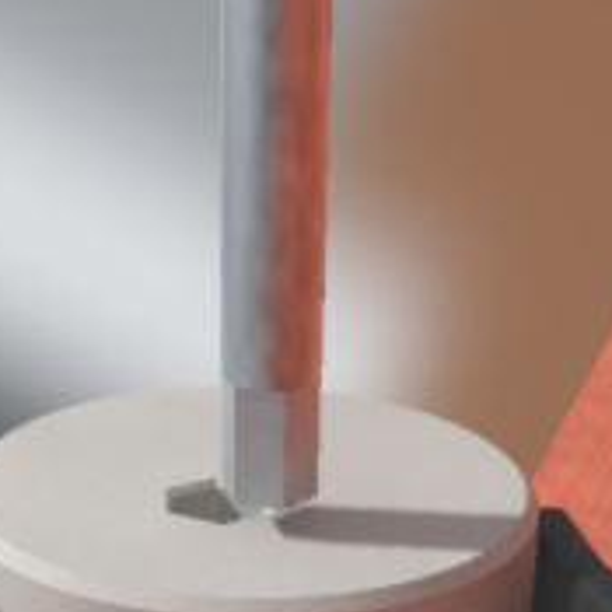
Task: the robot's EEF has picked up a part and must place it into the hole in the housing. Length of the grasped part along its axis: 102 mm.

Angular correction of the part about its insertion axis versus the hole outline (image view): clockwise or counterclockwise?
clockwise
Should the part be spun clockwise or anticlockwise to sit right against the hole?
clockwise
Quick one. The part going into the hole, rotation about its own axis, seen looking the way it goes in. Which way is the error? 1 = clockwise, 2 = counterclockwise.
2
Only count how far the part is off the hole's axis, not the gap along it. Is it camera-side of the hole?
Yes.
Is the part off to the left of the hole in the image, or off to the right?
It's off to the right.
